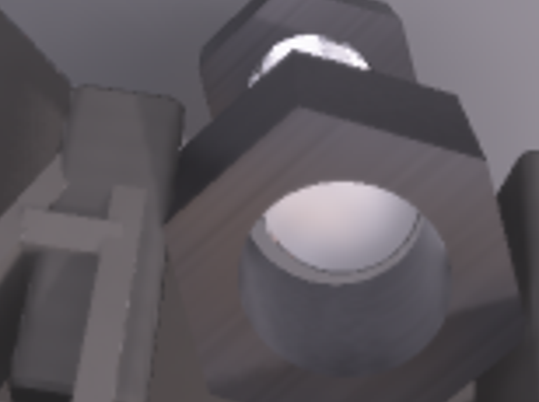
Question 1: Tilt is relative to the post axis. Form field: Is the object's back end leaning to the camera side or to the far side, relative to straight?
The back end leans 8° to the far side.
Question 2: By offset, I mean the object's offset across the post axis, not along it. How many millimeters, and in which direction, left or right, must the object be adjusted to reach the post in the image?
1 mm, right
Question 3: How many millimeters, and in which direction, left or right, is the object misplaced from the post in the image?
1 mm, left
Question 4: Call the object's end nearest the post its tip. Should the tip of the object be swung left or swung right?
It should be swung left.
